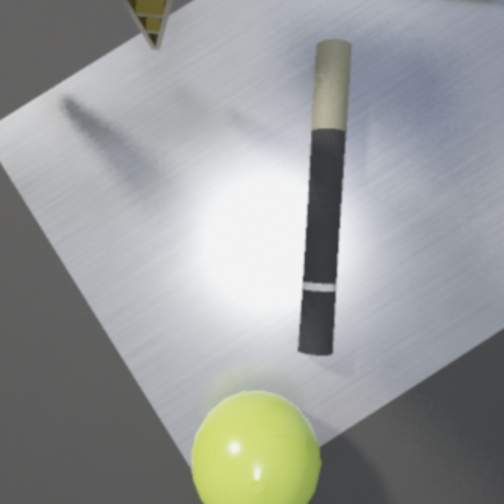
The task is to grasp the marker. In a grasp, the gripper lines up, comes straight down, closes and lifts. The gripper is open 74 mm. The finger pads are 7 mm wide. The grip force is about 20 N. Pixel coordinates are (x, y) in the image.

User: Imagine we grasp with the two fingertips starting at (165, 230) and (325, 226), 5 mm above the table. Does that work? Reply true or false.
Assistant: false
